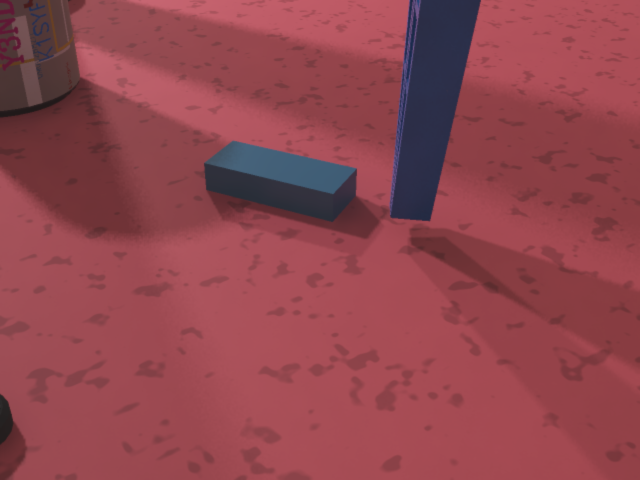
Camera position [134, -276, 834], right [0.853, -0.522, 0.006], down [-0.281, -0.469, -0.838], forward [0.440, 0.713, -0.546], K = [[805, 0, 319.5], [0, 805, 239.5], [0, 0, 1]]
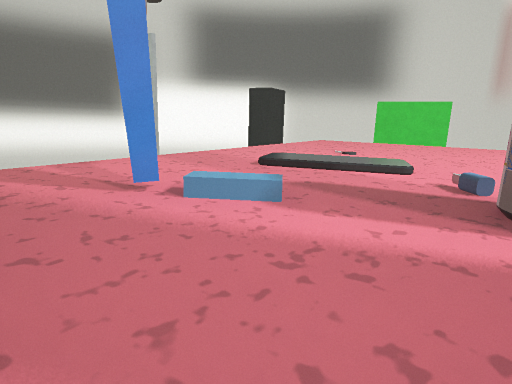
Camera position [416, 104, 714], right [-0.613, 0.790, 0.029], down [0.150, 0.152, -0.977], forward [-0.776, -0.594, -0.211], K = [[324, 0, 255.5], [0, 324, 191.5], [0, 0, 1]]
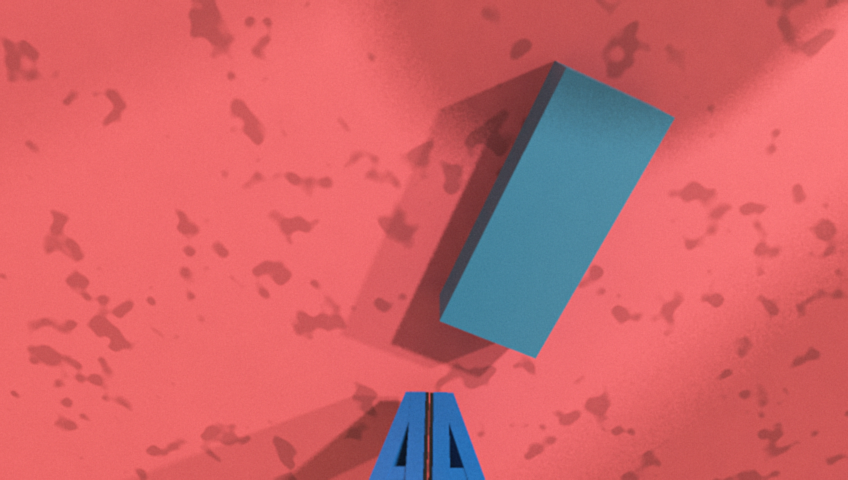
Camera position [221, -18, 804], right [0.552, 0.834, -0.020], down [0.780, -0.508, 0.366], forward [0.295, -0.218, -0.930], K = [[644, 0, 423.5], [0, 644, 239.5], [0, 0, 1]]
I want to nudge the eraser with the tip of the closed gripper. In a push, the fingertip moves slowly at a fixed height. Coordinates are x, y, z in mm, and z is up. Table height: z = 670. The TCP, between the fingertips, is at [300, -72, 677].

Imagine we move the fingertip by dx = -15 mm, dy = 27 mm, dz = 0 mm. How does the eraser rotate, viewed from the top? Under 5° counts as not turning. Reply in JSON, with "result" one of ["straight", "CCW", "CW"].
{"result": "straight"}

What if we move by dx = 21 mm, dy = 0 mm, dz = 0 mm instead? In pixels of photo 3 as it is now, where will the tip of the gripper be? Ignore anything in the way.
[474, 475]

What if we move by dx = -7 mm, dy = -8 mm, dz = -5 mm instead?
[386, 398]
